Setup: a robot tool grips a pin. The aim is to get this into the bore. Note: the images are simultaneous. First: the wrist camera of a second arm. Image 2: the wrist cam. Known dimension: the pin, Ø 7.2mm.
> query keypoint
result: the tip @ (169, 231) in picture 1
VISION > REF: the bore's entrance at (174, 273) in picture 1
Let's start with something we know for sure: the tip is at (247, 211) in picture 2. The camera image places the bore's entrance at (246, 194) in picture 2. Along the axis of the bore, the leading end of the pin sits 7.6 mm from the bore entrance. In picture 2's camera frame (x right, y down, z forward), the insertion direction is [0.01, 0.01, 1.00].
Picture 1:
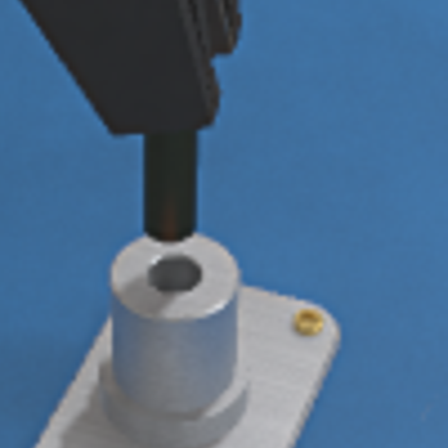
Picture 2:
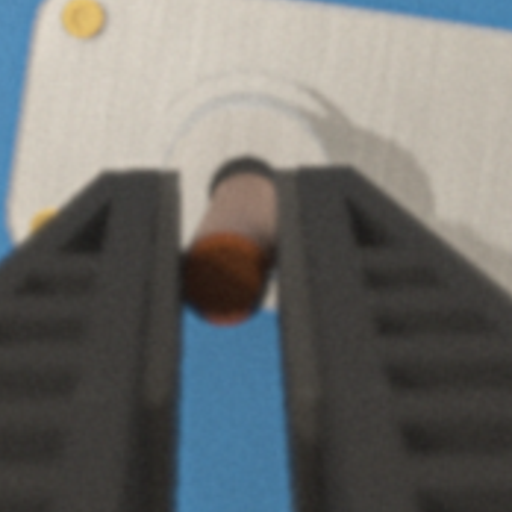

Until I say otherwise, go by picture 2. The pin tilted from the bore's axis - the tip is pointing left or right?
right
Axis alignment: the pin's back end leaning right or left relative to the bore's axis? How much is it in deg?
left, 3 deg
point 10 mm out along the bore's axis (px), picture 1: (174, 218)
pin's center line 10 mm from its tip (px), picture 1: (170, 171)
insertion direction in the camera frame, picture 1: [0.02, 0.66, 0.75]
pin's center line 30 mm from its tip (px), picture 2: (230, 260)
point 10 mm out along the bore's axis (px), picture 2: (247, 207)
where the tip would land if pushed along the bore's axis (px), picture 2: (246, 201)
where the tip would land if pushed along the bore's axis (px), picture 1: (169, 272)
